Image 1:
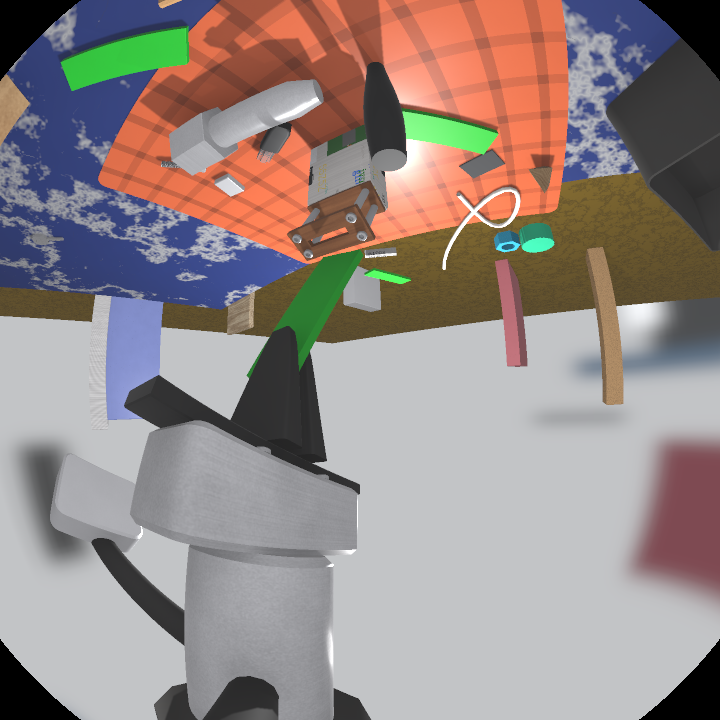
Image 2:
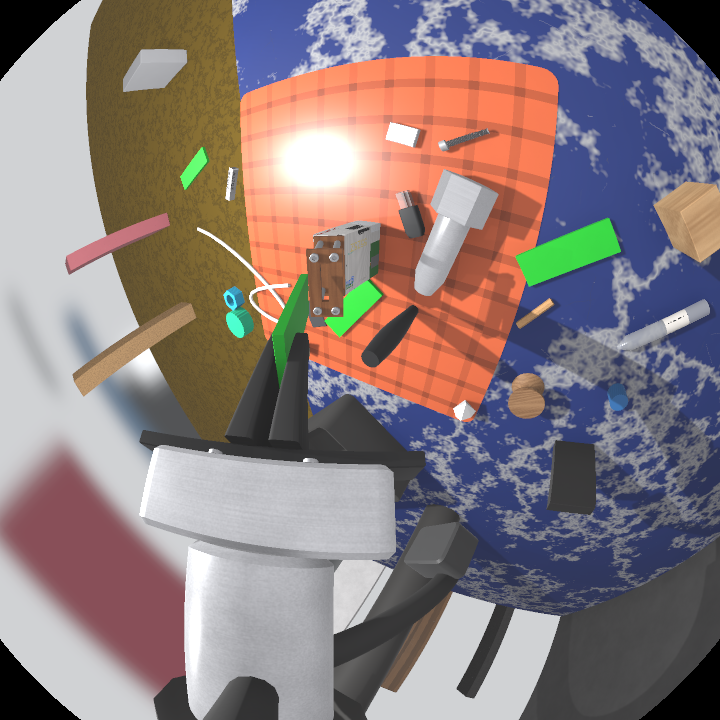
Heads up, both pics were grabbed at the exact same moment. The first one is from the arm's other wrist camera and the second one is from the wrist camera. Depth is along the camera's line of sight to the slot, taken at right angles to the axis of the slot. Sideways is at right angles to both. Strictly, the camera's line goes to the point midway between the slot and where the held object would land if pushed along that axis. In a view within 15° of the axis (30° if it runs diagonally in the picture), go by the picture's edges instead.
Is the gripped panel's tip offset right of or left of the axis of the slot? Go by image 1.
right
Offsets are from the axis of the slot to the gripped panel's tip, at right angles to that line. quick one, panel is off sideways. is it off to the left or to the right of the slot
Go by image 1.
to the right
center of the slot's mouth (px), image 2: (324, 283)
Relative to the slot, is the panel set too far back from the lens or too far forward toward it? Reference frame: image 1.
Too far back from the lens, 4.1 mm.
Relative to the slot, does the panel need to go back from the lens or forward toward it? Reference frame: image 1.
Forward toward the lens, 4.1 mm.
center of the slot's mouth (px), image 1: (327, 237)
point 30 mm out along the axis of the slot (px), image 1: (310, 267)
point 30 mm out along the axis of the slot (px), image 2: (319, 302)
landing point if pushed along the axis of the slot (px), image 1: (344, 251)
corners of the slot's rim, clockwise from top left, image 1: (307, 241), (345, 227), (349, 233), (311, 247)
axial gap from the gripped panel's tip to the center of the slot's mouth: 5.1 mm
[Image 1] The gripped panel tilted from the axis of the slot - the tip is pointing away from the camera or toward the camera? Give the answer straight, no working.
toward
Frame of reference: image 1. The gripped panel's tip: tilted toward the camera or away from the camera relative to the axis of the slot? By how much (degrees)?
toward, 3.5°
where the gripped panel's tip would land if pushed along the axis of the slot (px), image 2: (306, 290)
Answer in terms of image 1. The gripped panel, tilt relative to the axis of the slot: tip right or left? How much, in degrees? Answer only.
right, 6.1°
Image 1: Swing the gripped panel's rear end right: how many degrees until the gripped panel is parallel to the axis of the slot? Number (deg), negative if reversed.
+6.1
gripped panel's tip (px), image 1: (342, 256)
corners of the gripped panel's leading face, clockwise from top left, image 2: (300, 273), (307, 273), (309, 312), (302, 312)
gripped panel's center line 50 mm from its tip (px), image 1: (305, 314)
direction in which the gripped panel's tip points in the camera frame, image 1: [0.35, -0.81, 0.47]
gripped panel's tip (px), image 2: (305, 293)
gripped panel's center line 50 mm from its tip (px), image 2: (294, 323)
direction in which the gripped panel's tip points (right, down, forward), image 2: [-0.06, -0.53, 0.85]
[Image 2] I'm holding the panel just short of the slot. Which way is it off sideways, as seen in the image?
Left.
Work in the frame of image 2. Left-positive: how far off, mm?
11.0 mm
